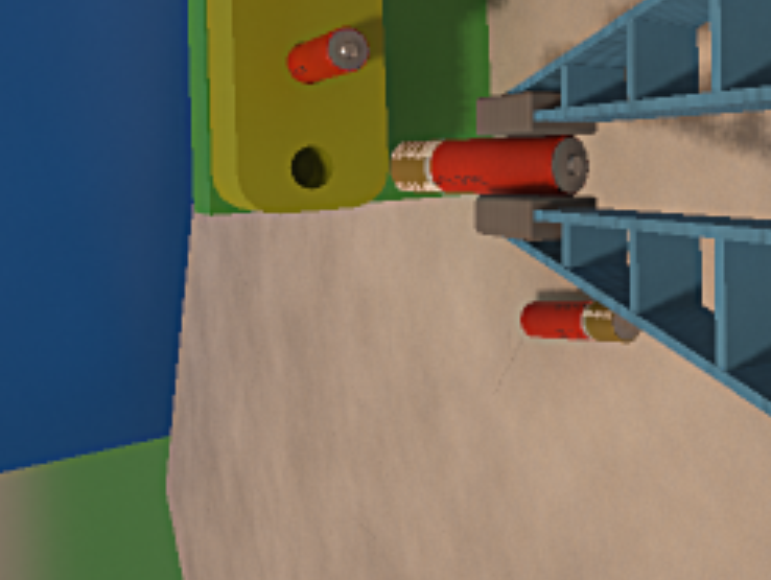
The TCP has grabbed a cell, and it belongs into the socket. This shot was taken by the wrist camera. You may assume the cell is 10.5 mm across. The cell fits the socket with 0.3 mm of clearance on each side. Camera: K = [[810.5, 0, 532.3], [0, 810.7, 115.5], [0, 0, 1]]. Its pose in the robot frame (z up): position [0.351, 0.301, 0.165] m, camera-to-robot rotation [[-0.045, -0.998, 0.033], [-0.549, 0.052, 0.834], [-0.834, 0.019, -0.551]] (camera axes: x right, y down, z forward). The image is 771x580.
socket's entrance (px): (312, 167)
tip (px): (409, 166)
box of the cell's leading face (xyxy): [389, 142, 427, 190]
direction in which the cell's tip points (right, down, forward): [-0.73, 0.05, 0.68]
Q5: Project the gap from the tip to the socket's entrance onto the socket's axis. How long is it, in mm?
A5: Can't tell exactly at this size: about 40 to 62 mm. A closer look would help.
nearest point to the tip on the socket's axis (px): (392, 167)
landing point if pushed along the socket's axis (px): (325, 166)
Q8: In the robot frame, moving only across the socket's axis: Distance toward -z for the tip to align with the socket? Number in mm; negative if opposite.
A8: -3.6
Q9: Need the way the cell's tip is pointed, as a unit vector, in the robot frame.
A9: [0.01, 0.97, 0.24]
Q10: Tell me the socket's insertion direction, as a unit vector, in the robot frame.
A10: [0.00, 1.00, 0.00]
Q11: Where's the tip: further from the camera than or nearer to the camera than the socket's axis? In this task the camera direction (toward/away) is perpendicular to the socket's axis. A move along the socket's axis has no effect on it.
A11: further
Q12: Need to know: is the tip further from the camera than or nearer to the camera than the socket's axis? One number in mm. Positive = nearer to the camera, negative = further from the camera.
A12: -3.6
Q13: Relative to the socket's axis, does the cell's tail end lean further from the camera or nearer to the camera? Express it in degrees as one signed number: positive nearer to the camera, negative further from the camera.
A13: -14
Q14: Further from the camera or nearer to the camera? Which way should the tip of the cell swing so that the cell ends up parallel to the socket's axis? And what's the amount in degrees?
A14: 14° further
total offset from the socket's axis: 3.6 mm
